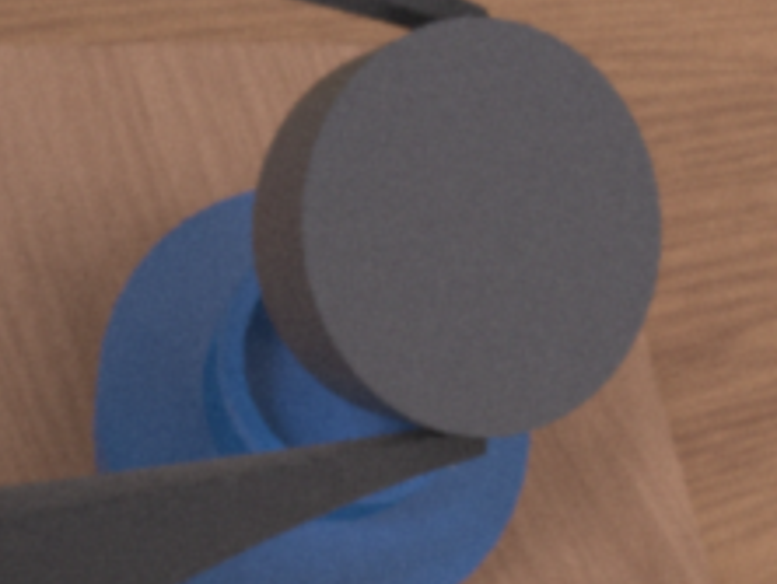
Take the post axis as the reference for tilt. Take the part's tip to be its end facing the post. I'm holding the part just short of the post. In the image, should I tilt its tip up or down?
Down
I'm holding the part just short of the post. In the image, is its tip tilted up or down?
Up
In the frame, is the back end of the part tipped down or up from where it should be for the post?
down
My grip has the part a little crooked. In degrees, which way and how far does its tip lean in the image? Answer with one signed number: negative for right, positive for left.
12°
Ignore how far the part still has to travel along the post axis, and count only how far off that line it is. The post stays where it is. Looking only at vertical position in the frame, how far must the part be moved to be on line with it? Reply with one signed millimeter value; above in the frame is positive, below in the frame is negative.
-5.9 mm
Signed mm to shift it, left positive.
-1.5 mm
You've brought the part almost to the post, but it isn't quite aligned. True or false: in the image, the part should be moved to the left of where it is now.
False
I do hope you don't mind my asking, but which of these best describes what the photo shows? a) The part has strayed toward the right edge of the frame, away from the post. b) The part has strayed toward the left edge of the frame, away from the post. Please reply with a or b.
b
